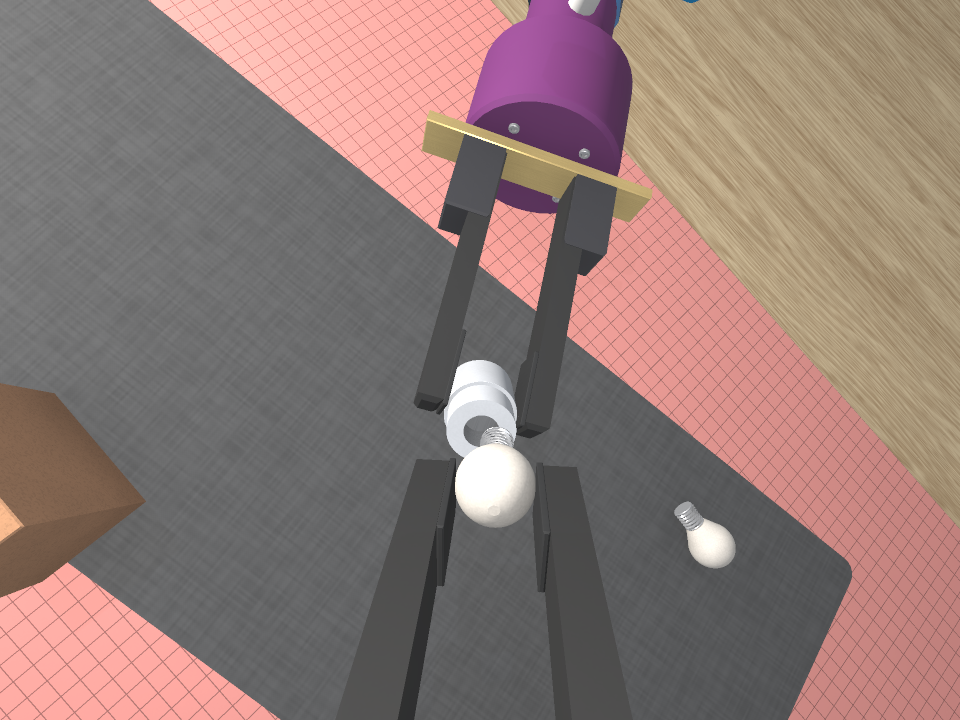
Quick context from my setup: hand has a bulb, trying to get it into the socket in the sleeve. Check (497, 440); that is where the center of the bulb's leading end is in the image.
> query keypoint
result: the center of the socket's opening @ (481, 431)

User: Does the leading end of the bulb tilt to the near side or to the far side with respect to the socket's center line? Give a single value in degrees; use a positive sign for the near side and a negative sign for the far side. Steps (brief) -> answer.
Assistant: Leading end at (497, 440)
30 mm back along its center line: (494, 491)
If it were straight, that would be at (502, 491)
The difference has a component of 0.9 px to the near side
At about 2.74 px/mm, that's 0.9 / 2.74 = 0.3 mm
Its back end leans asin(0.3 / 30) = 1° that way, so its leading end points to the far side
Answer: -1
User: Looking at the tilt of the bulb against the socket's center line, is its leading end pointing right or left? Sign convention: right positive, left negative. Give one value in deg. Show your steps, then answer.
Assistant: Leading end at (497, 440)
30 mm back along its center line: (494, 491)
If it were straight, that would be at (502, 491)
The difference has a component of 7.7 px left
At about 3.29 px/mm, that's 7.7 / 3.29 = 2.3 mm
Its back end leans asin(2.3 / 30) = 4° that way, so its leading end points right
Answer: 4
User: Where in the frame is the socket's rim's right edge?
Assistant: (499, 429)
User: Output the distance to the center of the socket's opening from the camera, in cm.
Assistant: 19.0 cm
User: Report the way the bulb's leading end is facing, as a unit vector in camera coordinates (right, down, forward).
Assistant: [0.05, -0.36, 0.93]
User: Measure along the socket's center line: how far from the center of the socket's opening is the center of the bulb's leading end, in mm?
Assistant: 7.1 mm
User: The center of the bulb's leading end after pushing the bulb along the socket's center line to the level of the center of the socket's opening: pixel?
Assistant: (496, 430)
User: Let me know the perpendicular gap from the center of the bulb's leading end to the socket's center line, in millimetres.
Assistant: 5.4
